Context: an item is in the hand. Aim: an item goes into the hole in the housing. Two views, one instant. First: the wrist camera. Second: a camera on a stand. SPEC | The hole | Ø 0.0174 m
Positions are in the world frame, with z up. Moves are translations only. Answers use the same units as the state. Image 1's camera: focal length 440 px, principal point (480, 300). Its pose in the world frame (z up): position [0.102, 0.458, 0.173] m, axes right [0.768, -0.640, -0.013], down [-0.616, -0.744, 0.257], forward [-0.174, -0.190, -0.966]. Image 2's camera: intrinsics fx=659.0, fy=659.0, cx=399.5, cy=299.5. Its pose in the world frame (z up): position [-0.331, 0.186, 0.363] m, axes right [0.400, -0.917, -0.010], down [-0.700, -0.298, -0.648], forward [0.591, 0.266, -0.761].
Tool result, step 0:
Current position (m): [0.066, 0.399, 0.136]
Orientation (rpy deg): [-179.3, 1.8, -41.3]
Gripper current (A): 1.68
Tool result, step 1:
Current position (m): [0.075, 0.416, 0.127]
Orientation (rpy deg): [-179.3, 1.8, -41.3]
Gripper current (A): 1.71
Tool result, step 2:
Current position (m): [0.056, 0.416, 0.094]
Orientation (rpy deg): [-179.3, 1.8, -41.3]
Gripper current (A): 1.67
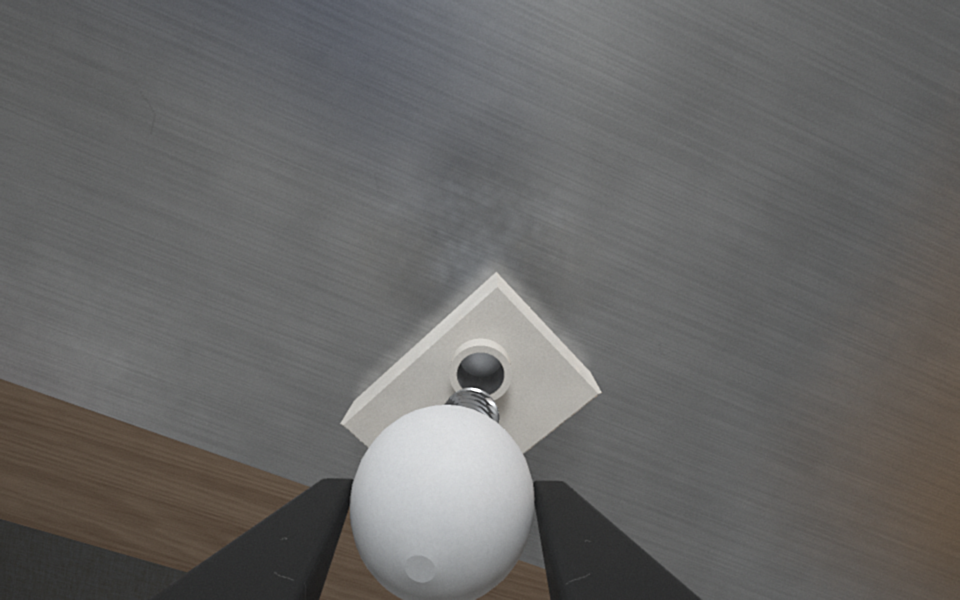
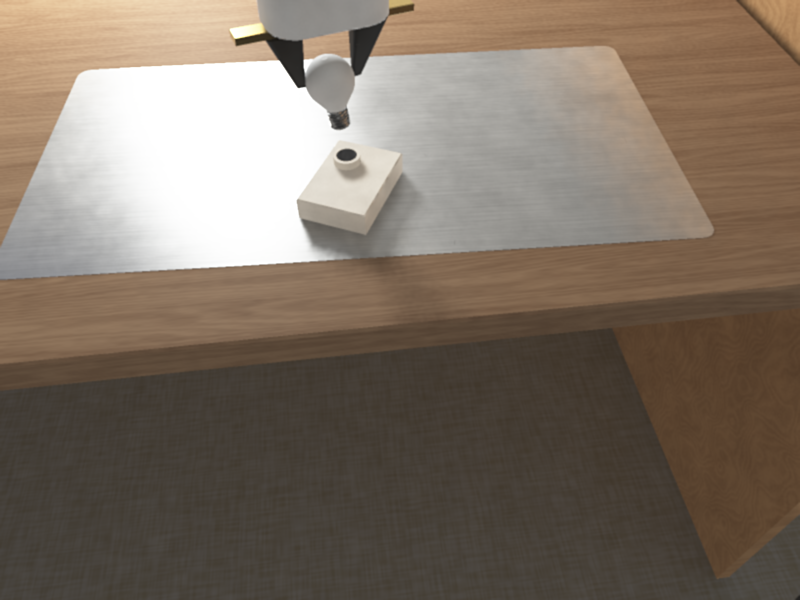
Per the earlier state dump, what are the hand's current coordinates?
[0.056, 0.416, 0.094]

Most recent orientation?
[-179.3, 1.8, -41.3]

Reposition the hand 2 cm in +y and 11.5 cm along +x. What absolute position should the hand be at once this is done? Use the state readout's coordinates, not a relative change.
[0.171, 0.436, 0.094]

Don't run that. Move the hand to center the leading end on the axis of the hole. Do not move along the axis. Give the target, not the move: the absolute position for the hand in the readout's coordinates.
[0.057, 0.414, 0.094]
